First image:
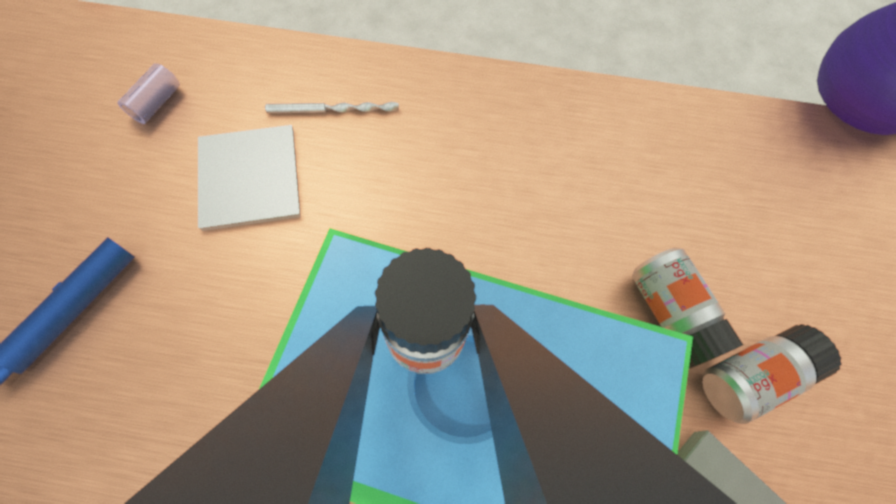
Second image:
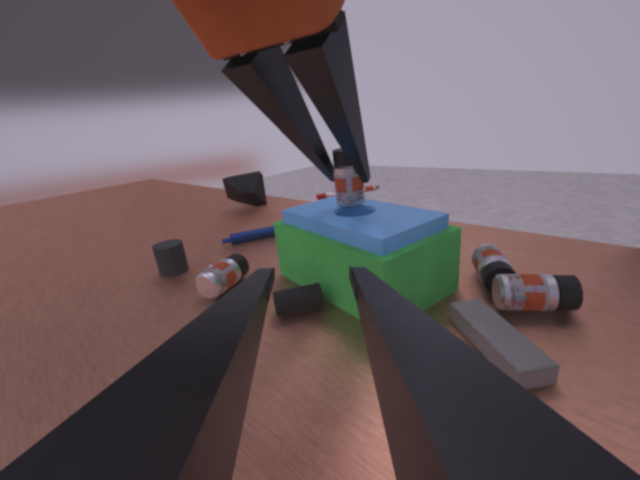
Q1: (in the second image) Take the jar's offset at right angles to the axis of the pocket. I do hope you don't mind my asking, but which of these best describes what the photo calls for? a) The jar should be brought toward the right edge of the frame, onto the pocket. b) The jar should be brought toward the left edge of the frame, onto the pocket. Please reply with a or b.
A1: a
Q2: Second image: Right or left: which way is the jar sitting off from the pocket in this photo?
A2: left
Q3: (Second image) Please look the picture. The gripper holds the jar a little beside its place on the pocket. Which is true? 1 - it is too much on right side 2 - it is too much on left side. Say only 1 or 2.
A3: 2
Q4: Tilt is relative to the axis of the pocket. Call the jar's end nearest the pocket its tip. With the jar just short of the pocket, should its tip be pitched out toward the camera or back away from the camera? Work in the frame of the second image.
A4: Out toward the camera
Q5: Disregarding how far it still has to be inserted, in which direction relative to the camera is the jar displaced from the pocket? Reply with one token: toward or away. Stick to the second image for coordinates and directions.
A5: away
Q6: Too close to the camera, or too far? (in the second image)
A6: Too far.
